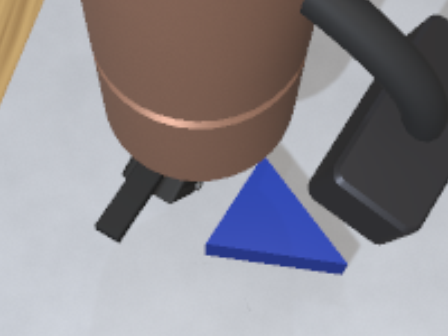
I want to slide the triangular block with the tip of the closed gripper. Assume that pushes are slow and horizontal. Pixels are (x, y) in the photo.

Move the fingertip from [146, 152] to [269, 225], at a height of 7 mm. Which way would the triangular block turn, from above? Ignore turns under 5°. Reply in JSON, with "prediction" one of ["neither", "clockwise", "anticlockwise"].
{"prediction": "neither"}
